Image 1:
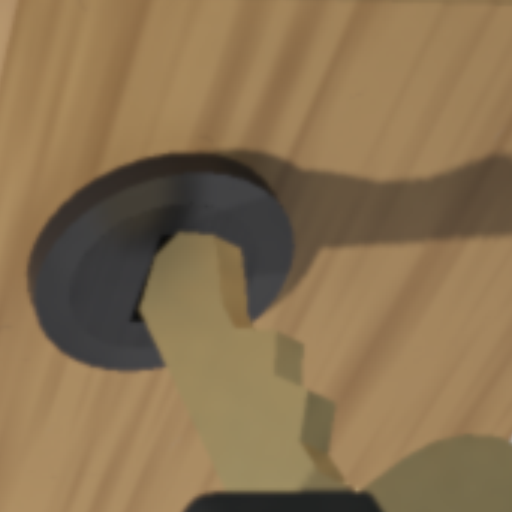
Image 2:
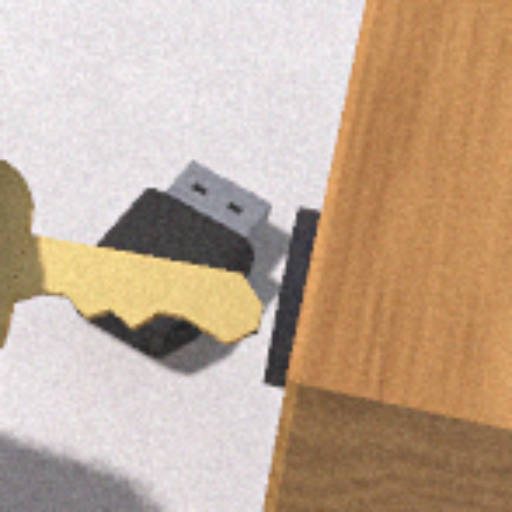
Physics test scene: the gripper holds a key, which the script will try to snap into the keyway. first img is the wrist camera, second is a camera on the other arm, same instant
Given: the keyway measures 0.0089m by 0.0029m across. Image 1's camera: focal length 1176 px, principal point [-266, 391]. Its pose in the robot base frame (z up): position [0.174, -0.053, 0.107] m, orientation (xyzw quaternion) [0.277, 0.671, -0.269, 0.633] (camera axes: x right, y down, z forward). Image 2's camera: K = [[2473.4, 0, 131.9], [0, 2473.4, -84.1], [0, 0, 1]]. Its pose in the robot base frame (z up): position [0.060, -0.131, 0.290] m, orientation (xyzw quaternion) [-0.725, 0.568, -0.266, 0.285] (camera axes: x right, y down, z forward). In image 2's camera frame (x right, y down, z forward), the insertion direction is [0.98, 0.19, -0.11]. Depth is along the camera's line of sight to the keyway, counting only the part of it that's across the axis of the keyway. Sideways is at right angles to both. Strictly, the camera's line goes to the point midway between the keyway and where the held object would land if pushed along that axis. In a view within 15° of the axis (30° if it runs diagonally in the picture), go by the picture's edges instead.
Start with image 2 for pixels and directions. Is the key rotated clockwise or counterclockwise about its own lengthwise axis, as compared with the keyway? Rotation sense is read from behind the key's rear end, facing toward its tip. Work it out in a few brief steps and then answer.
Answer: Across its tip, its midline runs from [258, 330] to [263, 307]
Matched to the keyway, that would run from [258, 328] to [262, 309]
So it's rolled about 27° clockwise
So: clockwise
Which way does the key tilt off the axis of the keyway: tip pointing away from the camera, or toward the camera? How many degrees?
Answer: toward, 1°
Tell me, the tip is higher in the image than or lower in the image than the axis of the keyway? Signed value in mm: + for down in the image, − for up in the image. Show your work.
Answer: Tip at [260, 318], keyway at [281, 294]
Gap along the axis ≈ 1.6 mm
Pushed straight in, it lands at [275, 322]
Its miss has a component of 27.8 px down in the image
Scale that way ≈ 9.08 px/mm
Offset = 27.8 / 9.08 = 3.1 mm
So: +3.1
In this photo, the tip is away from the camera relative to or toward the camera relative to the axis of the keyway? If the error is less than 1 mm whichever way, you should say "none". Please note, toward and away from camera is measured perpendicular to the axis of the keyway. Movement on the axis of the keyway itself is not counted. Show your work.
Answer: Image 2: tip at [260, 318], keyway at [281, 294]
Image 1: tip at [180, 251], keyway at [162, 279]
Let g be the gap along the axis, d the offset away from image 2's camera, and s the offset downward in image 2
s ≈ 3.1 mm
In image 2 it looks 1.7 mm out along the axis: 1.0 g - 0.02 d = 1.7
In image 1 it looks -1.5 mm out along the axis: 0.7 g + 0.68 d - 0.23 s = -1.5
Solving: g = 1.6 mm, d = -2.8 mm
So: toward
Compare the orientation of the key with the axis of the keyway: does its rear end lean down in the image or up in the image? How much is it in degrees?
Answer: down, 1°
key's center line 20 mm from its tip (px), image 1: [283, 442]
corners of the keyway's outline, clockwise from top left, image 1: [161, 234], [197, 235], [163, 322], [128, 321]
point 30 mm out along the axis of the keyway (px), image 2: [21, 239]
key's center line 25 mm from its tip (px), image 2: [40, 277]
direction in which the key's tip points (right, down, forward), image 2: [0.98, 0.17, -0.12]
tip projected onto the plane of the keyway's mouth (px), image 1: [173, 238]
